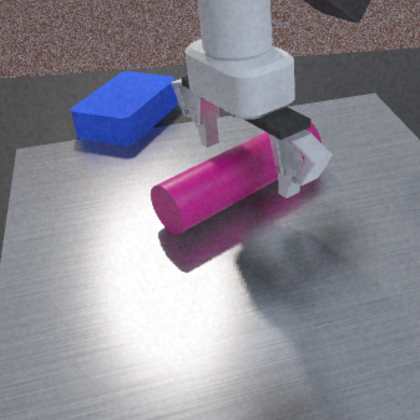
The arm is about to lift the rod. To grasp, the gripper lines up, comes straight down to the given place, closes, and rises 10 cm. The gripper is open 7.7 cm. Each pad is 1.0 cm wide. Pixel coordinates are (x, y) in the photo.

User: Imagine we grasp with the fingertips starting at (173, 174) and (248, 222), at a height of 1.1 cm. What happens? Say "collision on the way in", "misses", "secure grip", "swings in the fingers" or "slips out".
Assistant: secure grip
